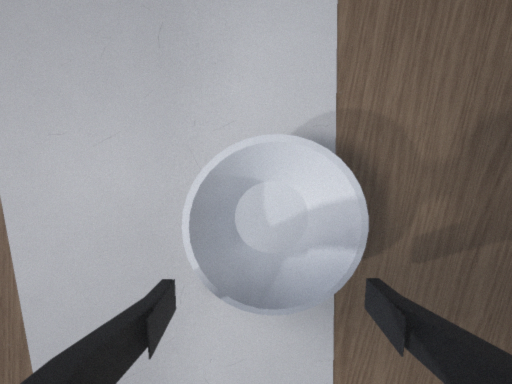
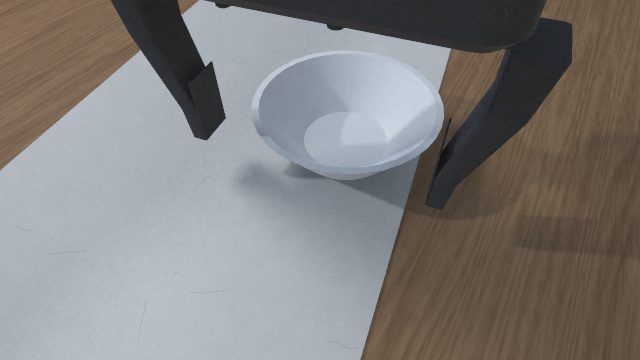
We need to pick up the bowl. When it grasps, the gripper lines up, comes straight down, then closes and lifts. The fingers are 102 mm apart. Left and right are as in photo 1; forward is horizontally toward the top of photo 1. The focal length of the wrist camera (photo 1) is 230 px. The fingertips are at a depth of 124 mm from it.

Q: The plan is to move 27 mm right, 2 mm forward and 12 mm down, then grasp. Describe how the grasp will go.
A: A finger hits the bowl on the way in.

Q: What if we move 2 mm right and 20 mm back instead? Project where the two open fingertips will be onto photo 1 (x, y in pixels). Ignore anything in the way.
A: (180, 327) and (365, 326)

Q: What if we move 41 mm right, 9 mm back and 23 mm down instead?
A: (251, 285) and (409, 284)

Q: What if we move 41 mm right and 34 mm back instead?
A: (252, 350) and (433, 348)
